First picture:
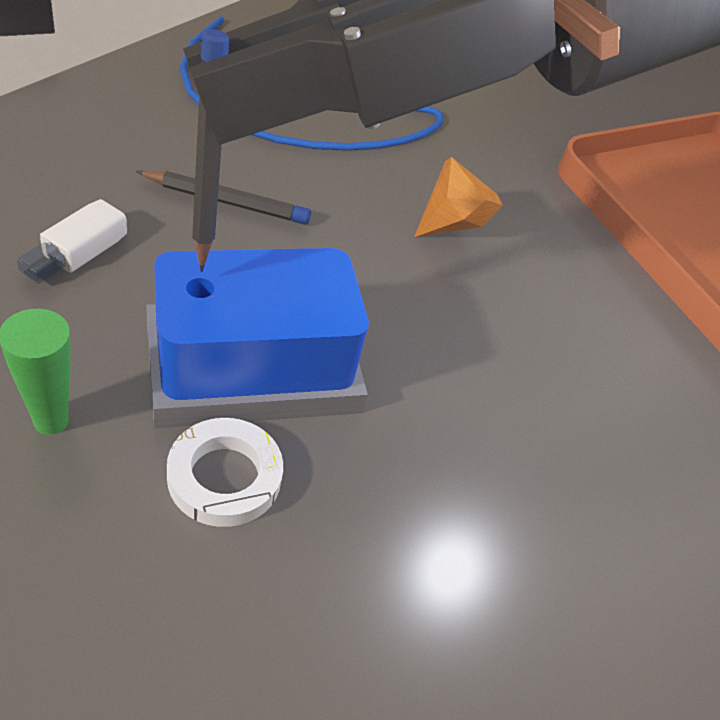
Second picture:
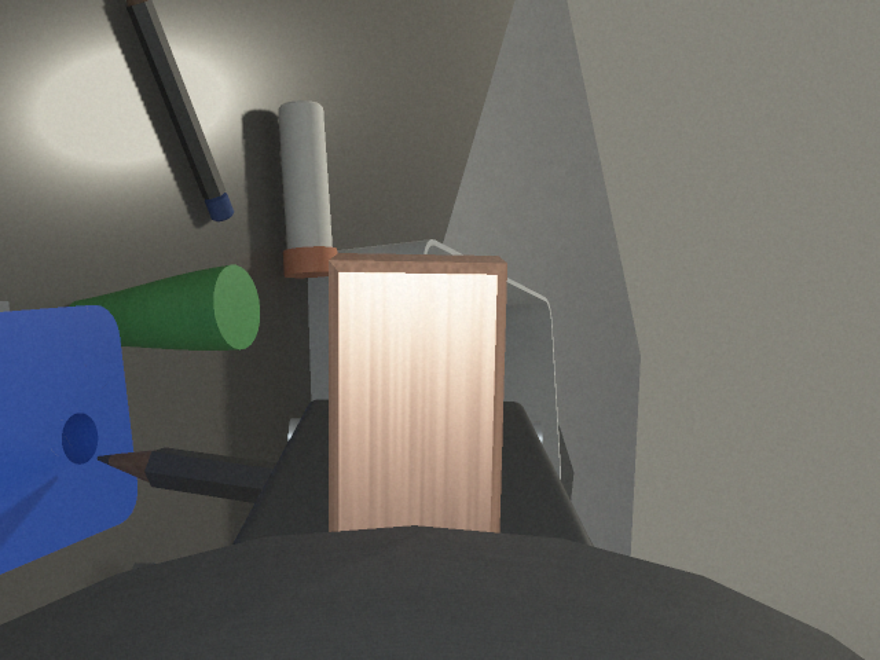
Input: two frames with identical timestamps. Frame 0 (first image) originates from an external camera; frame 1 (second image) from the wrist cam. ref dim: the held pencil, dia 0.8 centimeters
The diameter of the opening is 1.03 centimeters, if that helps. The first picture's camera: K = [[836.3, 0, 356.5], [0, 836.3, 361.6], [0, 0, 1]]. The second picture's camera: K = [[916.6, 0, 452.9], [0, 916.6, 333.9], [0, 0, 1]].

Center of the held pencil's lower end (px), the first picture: (201, 271)
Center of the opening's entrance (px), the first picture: (200, 288)
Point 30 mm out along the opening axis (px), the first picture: (202, 225)
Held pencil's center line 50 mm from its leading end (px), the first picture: (209, 146)
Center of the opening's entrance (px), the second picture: (80, 438)
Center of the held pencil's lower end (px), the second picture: (98, 458)
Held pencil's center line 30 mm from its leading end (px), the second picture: (226, 477)
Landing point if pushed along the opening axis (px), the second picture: (80, 458)
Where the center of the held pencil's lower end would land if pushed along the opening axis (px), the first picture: (201, 280)

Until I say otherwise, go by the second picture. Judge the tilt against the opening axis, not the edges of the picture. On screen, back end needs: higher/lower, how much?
Higher, 8.7°

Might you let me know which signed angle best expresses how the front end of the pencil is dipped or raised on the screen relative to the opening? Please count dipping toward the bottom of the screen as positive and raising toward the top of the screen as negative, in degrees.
-8.7°

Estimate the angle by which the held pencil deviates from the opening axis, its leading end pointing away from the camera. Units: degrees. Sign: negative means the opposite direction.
0.8
